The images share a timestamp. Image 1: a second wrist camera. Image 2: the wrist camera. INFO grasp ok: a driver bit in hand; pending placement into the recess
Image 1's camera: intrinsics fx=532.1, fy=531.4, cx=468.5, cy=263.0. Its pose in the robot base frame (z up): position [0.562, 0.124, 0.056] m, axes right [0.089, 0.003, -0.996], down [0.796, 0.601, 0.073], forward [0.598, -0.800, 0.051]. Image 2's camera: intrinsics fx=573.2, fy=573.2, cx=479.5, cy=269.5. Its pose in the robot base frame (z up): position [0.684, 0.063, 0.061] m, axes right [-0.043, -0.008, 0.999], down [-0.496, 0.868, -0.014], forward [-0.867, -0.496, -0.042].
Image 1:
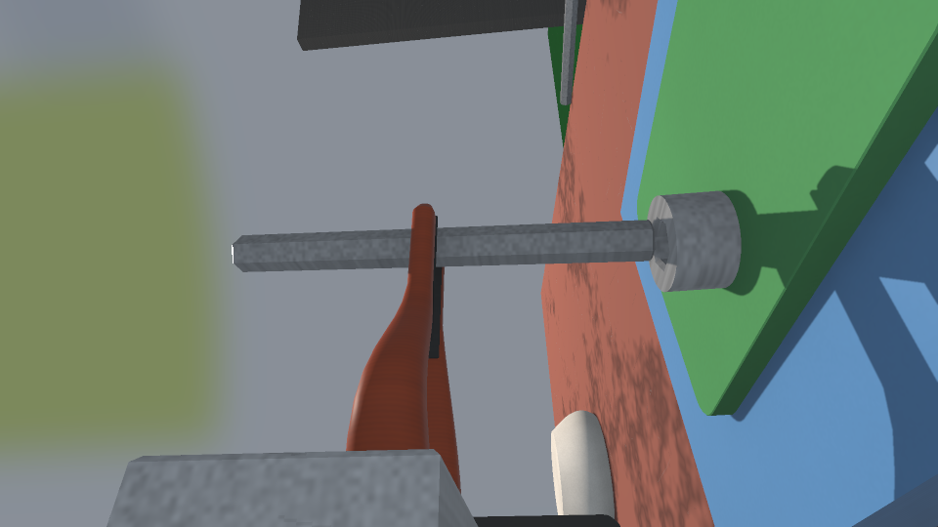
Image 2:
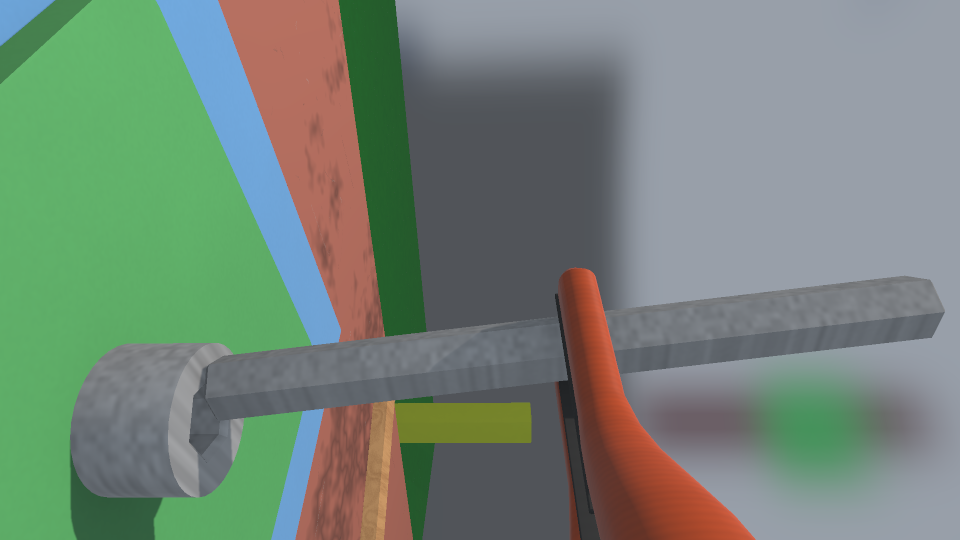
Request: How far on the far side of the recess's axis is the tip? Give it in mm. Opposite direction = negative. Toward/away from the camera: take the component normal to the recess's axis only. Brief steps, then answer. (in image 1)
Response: Image 1: tip at [651, 240], recess at [660, 243]
Image 2: tip at [217, 388], recess at [211, 417]
Let g be the gap along the axis, d the offset away from image 1's camera, and s the offset downward in image 1
s ≈ -0.8 mm
In image 1 it looks 1.4 mm out along the axis: 0.96 g + 0.29 d = 1.4
In image 2 it looks -3.3 mm across the axis (down is positive): -0.94 d + 0.35 s = -3.3
Solving: g = 0.5 mm, d = 3.2 mm
Answer: 3.2
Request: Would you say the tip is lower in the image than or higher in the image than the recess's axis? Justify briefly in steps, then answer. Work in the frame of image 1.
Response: Tip at [651, 240], recess at [660, 243]
Gap along the axis ≈ 0.5 mm
Pushed straight in, it lands at [654, 240]
Its miss has a component of 4.2 px toward the top of the picture
Scale that way ≈ 5.5 px/mm
Offset = 4.2 / 5.5 = 0.8 mm
Answer: Higher
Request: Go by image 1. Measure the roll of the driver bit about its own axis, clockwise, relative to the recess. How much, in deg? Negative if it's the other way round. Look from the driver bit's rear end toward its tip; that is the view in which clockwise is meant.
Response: 12
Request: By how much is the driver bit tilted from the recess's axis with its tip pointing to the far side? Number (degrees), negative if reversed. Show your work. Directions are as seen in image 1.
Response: If it were straight, the driver bit would be seen about 74° from end-on
It's seen about 80° from end-on
Its rear end leans 80 - 74 = 6° to the far side, so its tip points to the near side
Answer: -6
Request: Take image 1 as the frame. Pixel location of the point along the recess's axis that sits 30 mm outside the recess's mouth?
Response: [492, 256]
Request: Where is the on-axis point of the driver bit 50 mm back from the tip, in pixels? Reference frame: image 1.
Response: [390, 248]
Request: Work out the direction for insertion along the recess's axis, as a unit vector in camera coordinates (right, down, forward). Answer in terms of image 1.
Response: [1.00, -0.07, -0.05]
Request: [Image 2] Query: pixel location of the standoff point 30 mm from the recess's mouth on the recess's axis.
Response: [469, 416]
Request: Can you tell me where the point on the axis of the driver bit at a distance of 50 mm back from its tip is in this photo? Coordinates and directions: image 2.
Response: [643, 338]
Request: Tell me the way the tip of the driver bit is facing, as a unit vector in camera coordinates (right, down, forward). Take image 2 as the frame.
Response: [-0.99, 0.12, 0.01]
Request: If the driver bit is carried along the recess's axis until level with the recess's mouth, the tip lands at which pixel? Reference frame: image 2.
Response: [212, 388]
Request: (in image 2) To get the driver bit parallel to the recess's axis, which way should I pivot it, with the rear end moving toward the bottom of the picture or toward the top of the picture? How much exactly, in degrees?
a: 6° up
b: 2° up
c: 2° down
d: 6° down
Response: d
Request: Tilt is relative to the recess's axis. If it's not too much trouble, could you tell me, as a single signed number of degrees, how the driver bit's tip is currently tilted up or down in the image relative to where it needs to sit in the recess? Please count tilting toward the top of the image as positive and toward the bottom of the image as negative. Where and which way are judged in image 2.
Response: -6°
